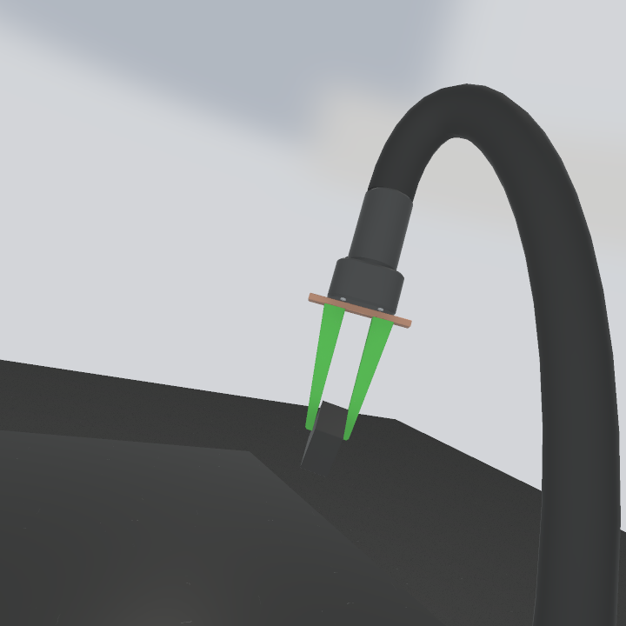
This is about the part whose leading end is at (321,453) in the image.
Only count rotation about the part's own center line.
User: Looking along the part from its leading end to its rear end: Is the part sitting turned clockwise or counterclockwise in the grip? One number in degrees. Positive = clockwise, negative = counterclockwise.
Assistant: 5
